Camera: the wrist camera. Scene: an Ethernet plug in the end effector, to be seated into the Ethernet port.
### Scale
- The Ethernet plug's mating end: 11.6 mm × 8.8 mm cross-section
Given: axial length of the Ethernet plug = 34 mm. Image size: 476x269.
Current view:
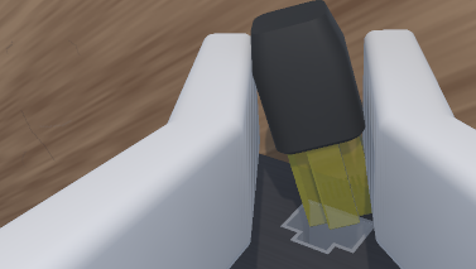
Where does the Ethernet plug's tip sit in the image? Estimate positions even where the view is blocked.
(343, 209)
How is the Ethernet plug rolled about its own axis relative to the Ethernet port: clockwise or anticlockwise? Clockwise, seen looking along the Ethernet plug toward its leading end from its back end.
Anticlockwise
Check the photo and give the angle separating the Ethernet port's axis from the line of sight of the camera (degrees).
51 deg
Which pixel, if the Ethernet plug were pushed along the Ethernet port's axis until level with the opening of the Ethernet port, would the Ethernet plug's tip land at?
(343, 218)
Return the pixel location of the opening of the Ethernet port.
(329, 224)
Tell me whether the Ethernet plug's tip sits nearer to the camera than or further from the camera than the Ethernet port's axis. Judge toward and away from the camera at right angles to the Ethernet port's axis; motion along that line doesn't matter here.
Further
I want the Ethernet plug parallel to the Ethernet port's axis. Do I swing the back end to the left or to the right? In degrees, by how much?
Right, 14 deg
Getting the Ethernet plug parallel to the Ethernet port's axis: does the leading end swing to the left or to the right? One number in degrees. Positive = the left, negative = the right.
+14
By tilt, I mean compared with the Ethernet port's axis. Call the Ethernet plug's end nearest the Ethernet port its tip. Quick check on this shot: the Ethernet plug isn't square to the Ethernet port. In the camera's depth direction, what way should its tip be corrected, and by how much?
Away from the camera, 6°
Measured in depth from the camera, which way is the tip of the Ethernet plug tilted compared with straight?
Toward the camera
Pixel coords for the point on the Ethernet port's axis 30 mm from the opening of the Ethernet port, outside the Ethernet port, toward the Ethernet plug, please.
(327, 62)
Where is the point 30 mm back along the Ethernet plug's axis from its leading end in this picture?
(295, 43)
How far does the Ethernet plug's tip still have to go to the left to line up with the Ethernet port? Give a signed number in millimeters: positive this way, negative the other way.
+2
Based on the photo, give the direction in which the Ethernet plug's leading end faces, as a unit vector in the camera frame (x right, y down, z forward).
[0.26, 0.88, 0.40]
